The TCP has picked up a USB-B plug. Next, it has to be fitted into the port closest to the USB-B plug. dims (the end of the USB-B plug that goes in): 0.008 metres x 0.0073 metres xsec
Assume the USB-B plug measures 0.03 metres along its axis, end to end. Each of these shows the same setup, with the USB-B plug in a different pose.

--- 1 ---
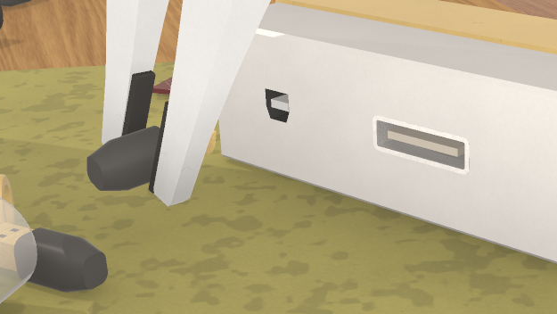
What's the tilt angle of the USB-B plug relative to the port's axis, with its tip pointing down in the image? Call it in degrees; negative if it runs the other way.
-1

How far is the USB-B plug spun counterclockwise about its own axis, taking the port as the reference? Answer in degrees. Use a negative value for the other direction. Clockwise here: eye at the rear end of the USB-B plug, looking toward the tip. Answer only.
-20

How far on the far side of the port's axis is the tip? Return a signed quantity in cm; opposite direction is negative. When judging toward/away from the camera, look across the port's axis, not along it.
0.05

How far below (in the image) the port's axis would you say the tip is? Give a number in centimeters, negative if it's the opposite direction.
0.13

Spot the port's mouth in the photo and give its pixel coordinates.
[277, 106]

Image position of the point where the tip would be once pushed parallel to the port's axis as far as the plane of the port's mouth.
[277, 111]

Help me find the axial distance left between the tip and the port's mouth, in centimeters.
2.37 cm

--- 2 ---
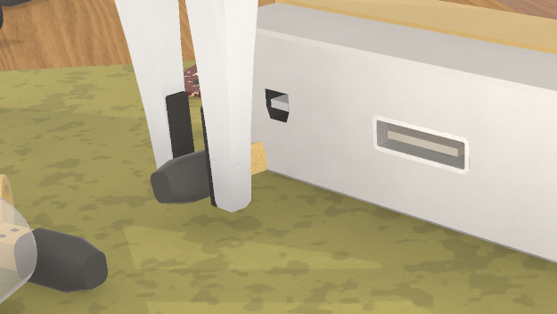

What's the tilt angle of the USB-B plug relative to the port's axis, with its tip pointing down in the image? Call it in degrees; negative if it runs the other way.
1

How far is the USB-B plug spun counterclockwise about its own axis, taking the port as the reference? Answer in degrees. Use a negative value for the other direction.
18

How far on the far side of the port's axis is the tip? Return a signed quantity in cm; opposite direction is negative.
-0.01

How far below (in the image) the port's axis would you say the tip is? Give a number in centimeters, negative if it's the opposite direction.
1.04

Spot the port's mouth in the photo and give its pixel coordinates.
[277, 106]

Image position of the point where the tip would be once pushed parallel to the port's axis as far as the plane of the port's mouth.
[291, 144]

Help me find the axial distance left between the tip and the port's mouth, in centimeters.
1.23 cm

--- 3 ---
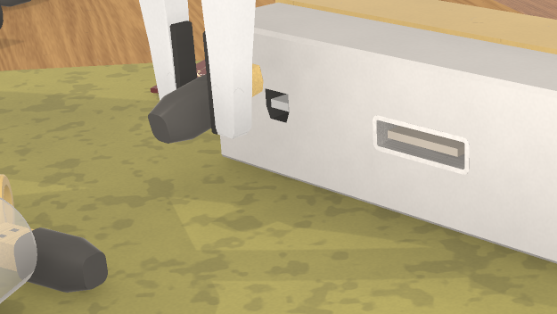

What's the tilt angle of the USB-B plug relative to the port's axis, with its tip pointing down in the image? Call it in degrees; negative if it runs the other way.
-11

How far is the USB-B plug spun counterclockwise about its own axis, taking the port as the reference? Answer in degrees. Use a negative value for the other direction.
0

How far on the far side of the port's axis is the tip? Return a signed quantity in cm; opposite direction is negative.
-0.24

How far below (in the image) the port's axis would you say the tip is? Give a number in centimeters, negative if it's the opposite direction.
-0.92

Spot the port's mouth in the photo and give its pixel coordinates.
[277, 106]

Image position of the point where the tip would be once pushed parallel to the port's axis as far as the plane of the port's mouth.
[272, 69]

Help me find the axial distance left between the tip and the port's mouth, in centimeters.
0.67 cm
